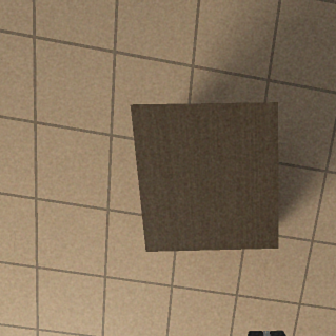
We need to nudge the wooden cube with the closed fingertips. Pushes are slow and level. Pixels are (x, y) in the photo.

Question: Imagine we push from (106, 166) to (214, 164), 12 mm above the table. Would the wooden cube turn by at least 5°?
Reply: Yes
